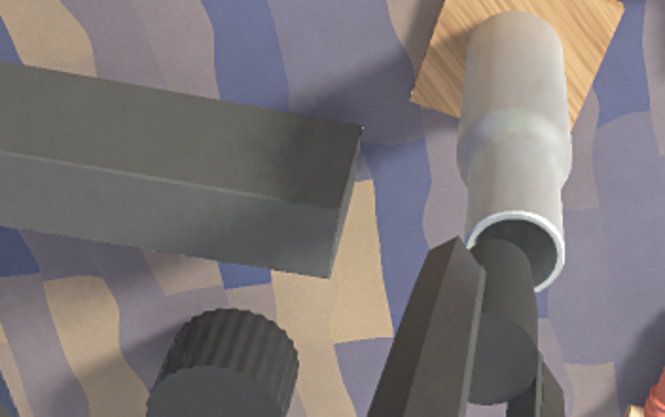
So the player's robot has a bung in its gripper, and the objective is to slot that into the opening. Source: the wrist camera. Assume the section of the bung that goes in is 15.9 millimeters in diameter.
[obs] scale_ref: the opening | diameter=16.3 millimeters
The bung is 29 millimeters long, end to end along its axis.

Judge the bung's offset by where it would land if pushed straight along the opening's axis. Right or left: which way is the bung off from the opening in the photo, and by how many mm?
Left, 3.3 mm

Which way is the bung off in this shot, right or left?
It's off to the left.

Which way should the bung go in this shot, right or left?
It should go right.

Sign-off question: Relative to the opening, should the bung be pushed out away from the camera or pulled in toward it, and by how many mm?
Out away from the camera, 2.8 mm

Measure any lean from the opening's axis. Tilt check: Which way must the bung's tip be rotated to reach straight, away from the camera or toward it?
The tip must be rotated 5° toward the camera.

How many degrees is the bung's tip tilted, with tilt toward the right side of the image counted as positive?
3°
